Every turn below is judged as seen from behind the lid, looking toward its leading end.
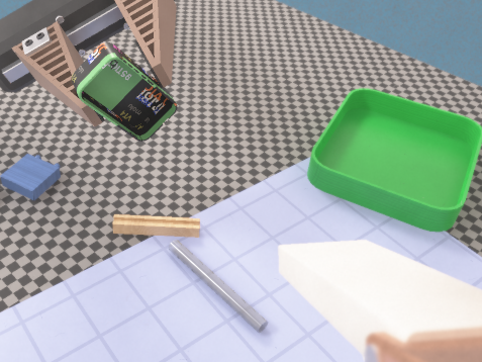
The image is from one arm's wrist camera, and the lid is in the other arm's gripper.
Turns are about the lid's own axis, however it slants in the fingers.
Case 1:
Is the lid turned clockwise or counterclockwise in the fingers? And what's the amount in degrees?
Clockwise, 16°
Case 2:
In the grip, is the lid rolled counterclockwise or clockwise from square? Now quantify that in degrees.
Clockwise, 16°
